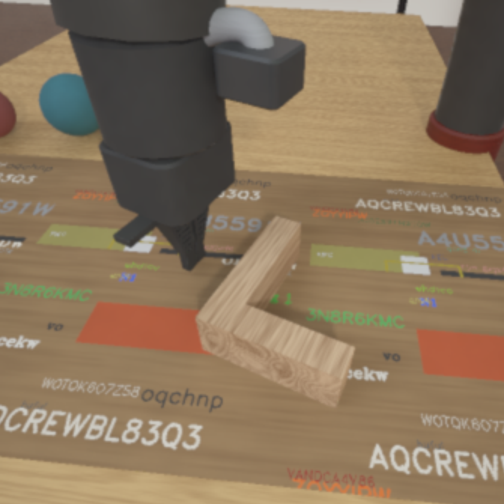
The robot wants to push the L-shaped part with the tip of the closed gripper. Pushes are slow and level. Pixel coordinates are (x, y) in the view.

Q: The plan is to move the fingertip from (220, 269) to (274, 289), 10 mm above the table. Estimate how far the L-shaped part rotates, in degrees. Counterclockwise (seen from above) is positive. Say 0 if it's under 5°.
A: -11

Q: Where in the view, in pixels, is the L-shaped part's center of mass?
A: (267, 308)
